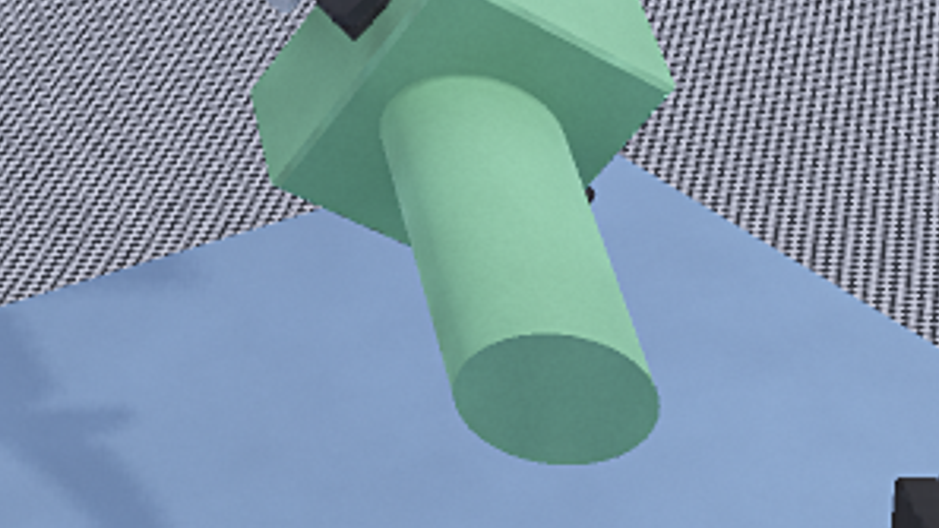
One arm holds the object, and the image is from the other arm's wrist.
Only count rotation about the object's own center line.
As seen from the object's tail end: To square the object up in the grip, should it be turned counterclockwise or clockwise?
counterclockwise
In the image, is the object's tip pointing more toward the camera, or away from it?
toward
